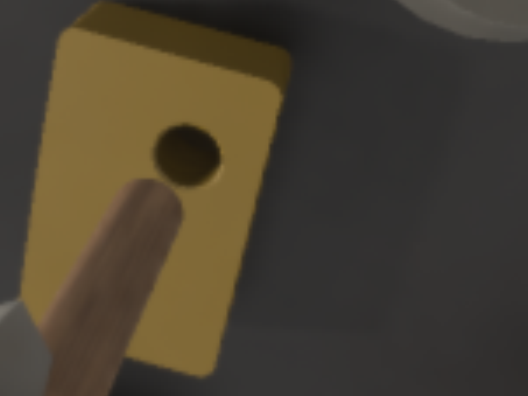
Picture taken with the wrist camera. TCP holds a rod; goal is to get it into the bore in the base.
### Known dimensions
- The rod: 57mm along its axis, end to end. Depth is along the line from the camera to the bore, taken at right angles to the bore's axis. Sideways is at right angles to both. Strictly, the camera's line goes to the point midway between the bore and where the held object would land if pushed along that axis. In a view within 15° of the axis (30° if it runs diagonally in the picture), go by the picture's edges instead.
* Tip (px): [148, 210]
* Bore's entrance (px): [187, 157]
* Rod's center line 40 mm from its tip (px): [55, 393]
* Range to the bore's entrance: 14.8 cm
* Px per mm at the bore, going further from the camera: 6.2
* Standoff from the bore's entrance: 0.0190 m
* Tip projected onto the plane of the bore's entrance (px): [178, 154]
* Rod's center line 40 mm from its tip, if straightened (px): [55, 392]
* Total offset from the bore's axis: 0.0015 m
